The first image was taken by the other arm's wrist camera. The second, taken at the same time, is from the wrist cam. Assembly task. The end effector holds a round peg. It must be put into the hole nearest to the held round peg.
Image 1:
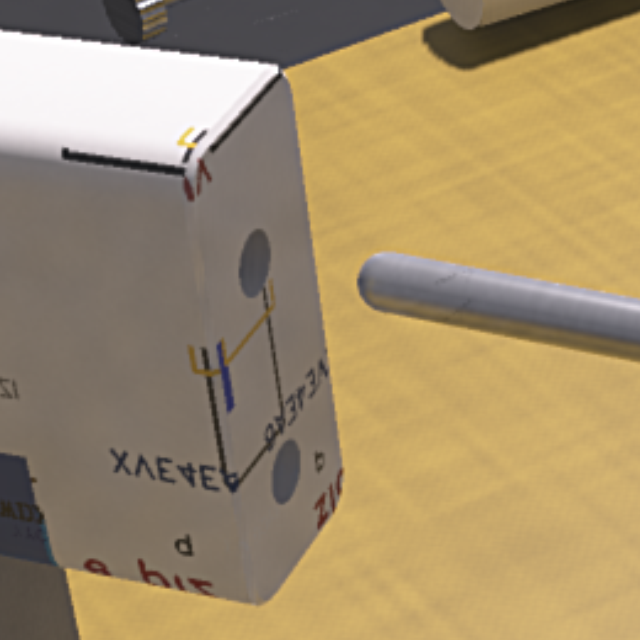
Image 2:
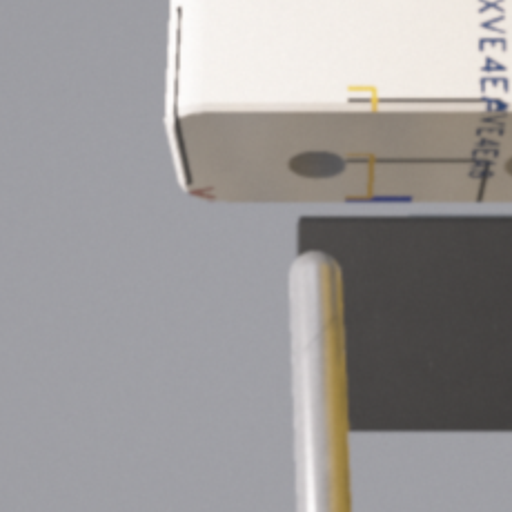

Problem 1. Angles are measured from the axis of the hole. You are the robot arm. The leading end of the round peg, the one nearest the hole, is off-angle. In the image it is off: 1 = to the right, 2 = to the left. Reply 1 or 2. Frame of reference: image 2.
2
